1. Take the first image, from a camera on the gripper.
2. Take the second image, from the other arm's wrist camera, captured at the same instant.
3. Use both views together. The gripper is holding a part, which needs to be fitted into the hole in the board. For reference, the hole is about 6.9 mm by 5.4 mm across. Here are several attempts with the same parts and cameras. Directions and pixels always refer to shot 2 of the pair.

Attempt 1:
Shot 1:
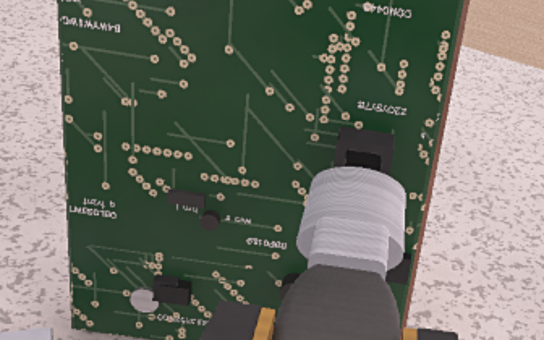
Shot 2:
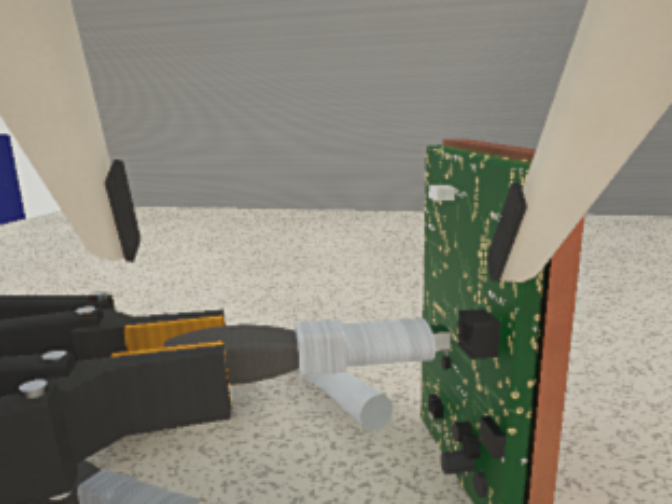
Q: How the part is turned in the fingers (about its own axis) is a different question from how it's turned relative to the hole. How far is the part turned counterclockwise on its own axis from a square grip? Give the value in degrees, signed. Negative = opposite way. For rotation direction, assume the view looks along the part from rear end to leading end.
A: 0
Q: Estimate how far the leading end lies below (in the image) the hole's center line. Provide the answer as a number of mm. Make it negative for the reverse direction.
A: 0.2
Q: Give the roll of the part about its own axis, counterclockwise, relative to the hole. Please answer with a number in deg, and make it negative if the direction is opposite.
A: 0
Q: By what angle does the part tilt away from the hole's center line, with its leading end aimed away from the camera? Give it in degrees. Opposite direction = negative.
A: 0
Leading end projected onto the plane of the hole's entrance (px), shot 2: (465,335)

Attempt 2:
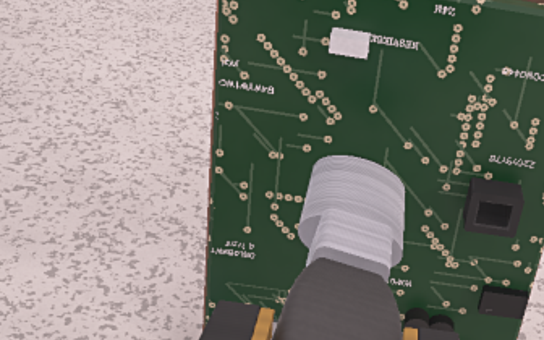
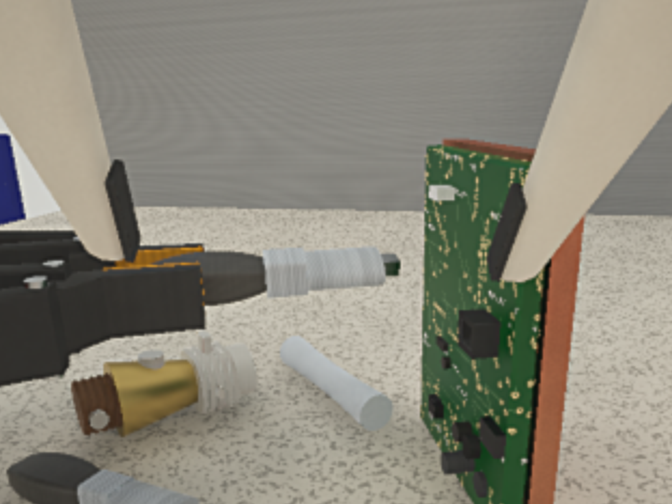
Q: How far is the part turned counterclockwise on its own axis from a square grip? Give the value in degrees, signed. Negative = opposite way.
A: -11
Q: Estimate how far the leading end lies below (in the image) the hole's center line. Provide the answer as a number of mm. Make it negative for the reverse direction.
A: -19.9
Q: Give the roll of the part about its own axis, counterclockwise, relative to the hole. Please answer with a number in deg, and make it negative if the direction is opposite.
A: -11
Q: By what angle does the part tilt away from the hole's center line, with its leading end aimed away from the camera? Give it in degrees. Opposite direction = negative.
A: 0
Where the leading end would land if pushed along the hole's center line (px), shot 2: (432,261)

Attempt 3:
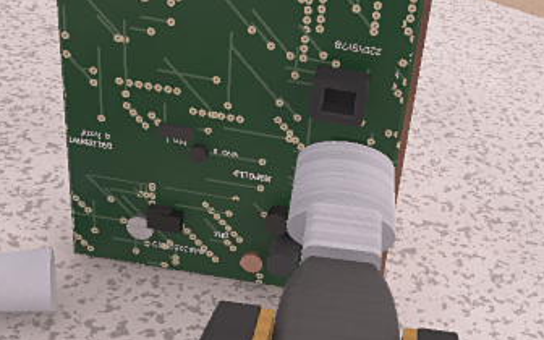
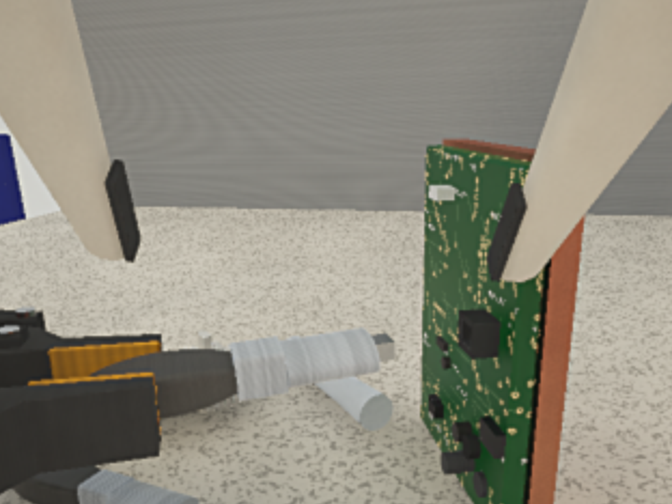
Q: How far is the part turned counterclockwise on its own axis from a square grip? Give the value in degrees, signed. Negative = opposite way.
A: -1
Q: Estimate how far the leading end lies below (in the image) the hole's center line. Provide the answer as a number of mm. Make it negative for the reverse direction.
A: 1.3
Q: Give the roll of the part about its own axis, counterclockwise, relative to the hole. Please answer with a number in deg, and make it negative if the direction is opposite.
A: -1
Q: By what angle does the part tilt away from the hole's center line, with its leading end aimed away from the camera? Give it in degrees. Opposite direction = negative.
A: 4
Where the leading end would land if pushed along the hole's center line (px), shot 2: (471,339)

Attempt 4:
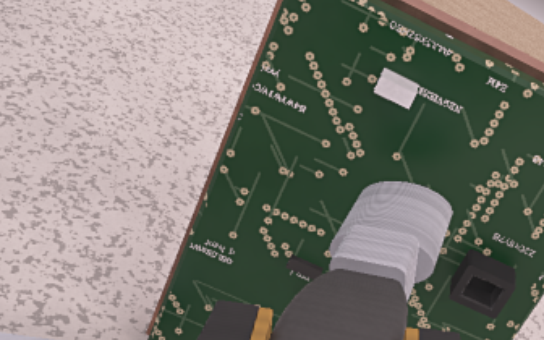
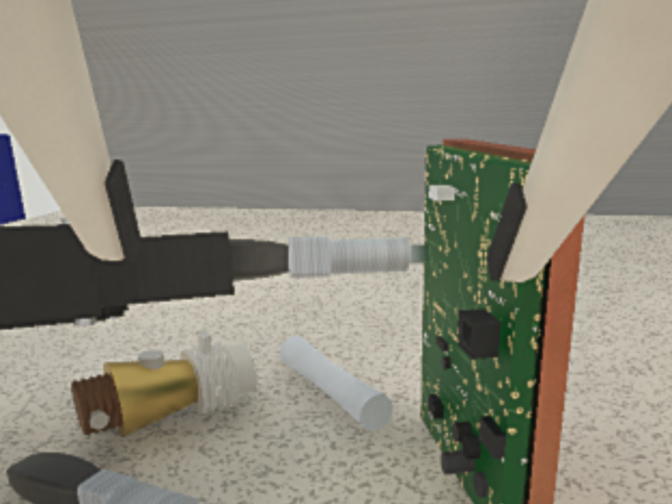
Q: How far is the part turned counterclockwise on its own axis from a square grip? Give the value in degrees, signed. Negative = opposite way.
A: 3
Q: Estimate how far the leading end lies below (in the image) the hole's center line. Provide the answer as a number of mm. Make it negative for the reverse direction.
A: -21.7
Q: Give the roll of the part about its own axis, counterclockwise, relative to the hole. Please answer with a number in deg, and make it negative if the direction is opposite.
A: 19
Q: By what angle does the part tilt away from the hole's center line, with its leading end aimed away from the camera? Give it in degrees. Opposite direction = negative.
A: -6
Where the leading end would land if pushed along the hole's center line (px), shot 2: (438,253)

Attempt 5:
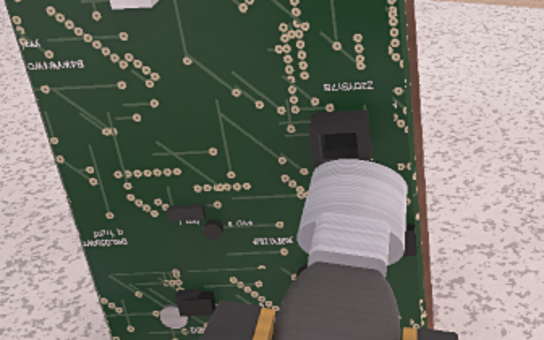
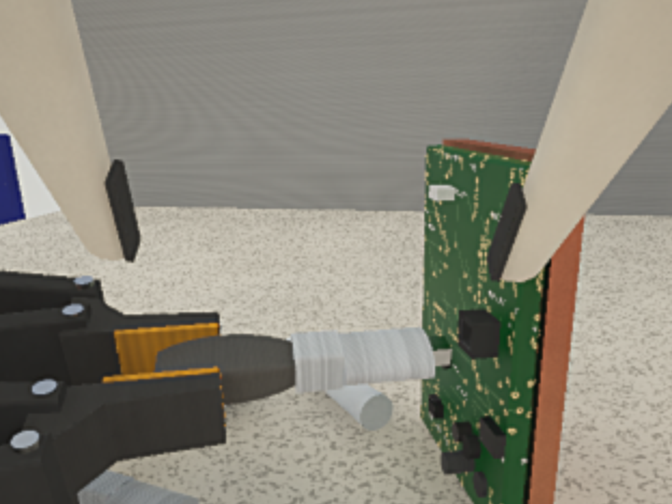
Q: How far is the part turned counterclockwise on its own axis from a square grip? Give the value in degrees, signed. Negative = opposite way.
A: 0
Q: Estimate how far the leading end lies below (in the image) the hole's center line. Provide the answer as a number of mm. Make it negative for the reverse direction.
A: 3.4
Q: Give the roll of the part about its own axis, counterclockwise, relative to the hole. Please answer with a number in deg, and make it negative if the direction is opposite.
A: -13
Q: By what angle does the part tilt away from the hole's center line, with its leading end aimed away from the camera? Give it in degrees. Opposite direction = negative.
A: 0
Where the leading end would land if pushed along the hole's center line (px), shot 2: (471,347)

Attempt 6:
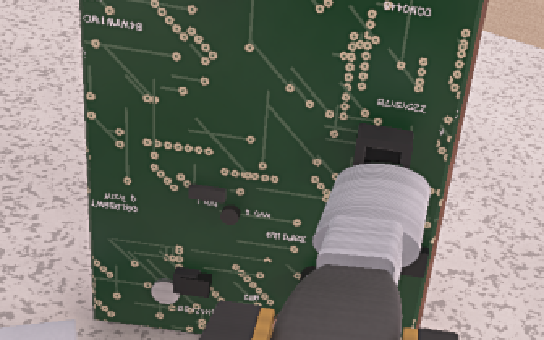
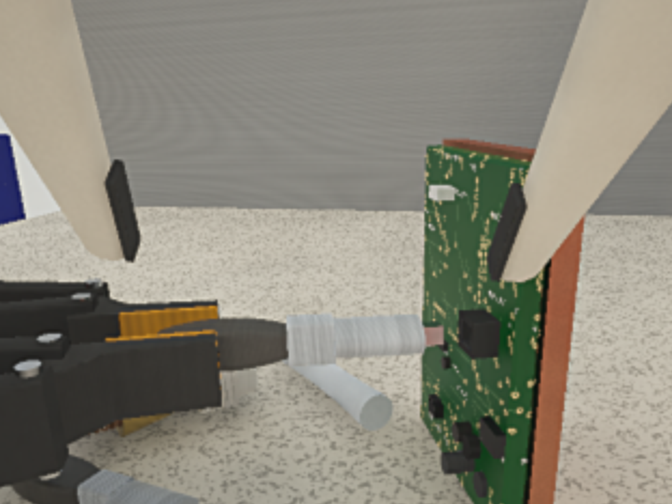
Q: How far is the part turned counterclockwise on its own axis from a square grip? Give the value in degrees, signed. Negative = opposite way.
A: 6
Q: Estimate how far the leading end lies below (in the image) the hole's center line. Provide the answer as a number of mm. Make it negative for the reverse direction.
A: -1.0
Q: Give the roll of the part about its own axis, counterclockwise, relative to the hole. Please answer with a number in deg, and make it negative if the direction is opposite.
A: 6
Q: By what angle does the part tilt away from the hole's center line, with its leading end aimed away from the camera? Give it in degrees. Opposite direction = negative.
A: -5
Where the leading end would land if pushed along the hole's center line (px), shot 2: (467,330)
